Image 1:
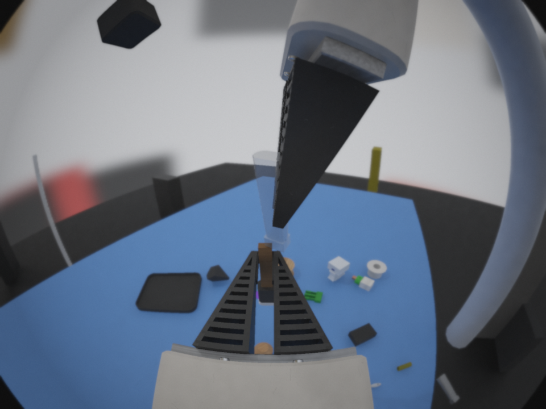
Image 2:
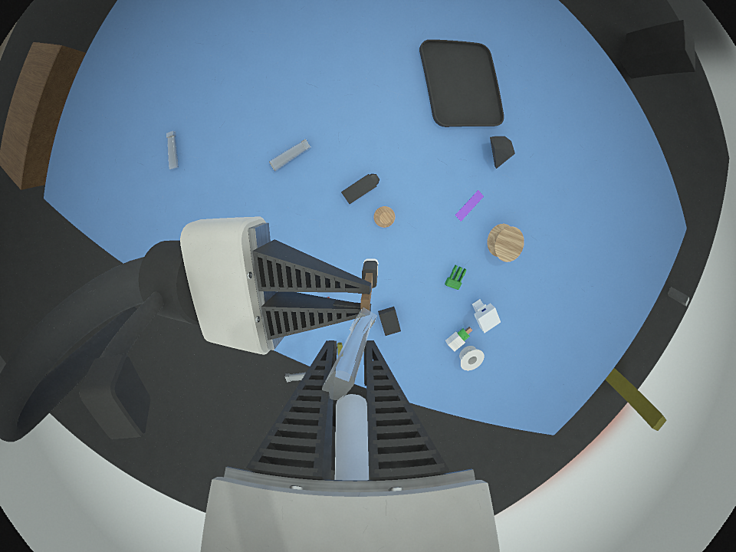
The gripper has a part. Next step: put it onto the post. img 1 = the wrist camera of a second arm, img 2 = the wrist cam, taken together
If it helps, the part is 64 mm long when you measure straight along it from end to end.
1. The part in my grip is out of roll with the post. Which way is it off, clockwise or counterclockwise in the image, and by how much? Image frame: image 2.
Clockwise, by 30°.

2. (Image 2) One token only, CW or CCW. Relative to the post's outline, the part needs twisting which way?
CCW

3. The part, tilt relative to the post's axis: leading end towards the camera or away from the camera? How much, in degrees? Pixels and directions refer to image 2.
3° away

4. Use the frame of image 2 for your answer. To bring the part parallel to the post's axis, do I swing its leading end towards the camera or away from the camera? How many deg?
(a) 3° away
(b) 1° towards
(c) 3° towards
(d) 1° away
c

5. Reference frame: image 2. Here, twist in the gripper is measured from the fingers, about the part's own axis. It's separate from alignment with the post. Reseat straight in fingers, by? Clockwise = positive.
-30°

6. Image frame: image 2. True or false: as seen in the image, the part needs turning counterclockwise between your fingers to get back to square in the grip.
True

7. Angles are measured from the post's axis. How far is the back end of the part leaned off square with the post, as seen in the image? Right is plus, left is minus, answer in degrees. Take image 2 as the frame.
-6°

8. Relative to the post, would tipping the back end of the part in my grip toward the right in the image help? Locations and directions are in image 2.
Yes

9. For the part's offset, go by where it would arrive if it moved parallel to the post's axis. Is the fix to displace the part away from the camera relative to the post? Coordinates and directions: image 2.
No

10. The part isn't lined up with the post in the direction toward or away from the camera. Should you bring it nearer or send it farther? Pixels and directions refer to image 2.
Nearer
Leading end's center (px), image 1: (277, 244)
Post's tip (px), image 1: (265, 245)
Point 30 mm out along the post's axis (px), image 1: (263, 208)
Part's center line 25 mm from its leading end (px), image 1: (275, 216)
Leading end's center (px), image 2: (364, 319)
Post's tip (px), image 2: (364, 306)
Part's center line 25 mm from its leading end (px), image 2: (356, 339)
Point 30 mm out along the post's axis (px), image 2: (360, 333)
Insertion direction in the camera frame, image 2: [0.06, -0.36, 0.93]
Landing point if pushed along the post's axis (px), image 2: (364, 318)
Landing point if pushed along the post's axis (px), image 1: (277, 245)
